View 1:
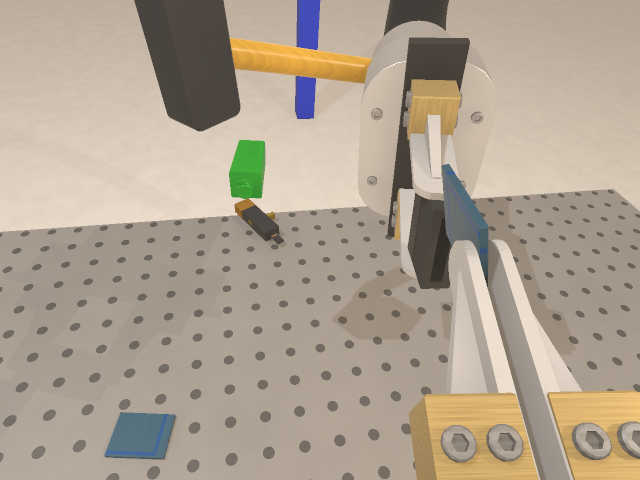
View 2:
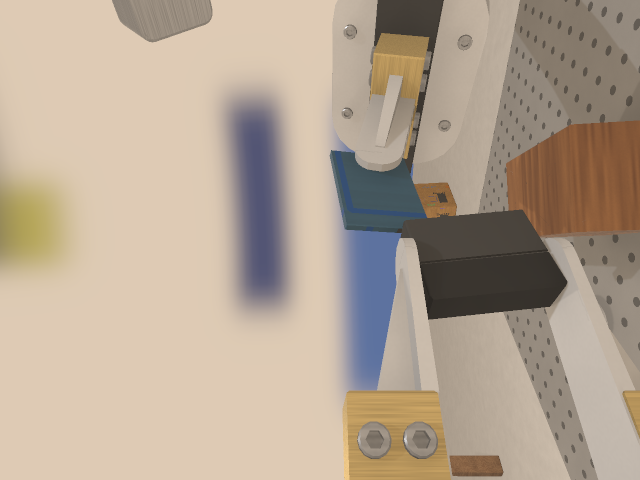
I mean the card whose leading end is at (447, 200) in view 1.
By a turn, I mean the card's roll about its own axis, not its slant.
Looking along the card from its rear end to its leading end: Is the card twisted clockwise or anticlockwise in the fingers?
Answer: anticlockwise
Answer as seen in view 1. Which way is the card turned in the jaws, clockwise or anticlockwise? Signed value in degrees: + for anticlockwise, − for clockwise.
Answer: 13
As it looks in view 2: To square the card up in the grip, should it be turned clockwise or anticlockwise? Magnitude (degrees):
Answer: anticlockwise, 13 deg
